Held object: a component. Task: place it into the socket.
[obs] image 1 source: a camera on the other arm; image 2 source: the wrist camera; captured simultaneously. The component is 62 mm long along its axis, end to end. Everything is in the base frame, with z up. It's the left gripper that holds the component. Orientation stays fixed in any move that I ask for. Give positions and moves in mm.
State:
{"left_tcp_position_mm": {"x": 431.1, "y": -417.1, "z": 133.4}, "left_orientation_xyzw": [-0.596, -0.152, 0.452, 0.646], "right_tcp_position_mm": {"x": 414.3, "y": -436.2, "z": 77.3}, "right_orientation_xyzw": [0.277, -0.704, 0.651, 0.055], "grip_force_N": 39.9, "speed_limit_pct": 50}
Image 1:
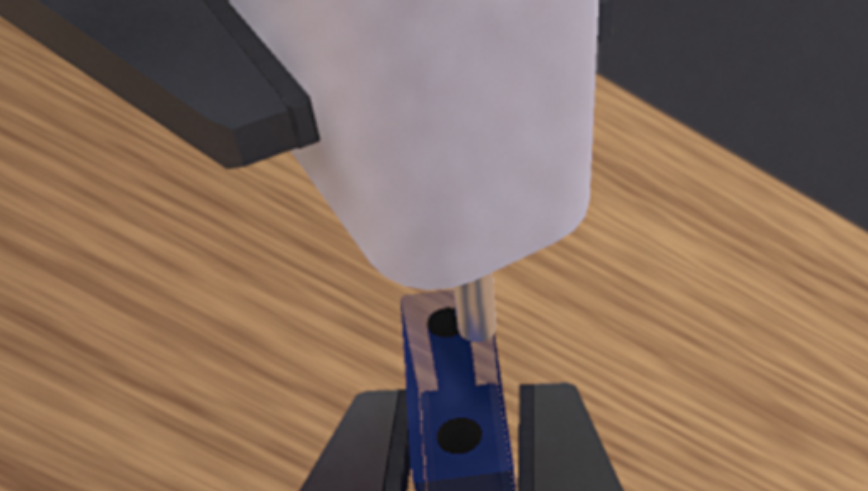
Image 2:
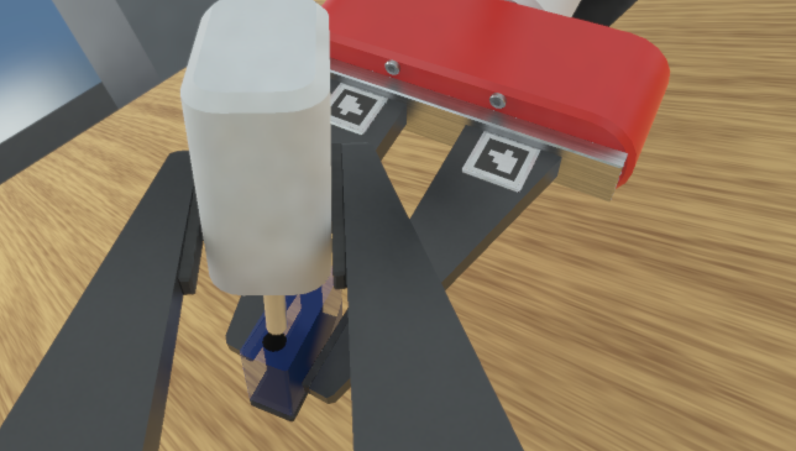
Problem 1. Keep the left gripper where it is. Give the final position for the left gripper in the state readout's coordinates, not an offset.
{"x": 431.1, "y": -417.1, "z": 133.4}
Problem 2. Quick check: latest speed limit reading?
50%
